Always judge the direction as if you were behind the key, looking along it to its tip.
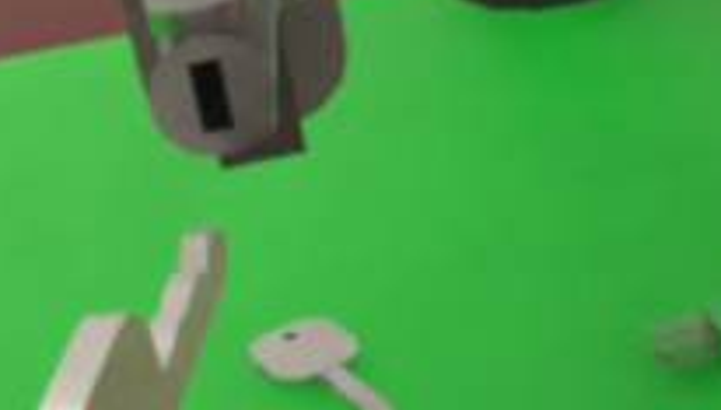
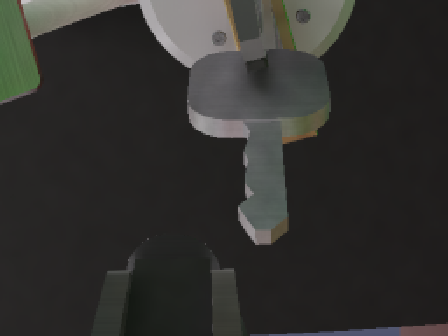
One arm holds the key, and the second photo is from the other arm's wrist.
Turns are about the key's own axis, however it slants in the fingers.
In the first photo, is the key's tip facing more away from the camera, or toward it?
away
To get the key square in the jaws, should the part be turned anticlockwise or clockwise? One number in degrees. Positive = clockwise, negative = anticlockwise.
14
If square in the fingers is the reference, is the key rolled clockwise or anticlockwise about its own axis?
anticlockwise
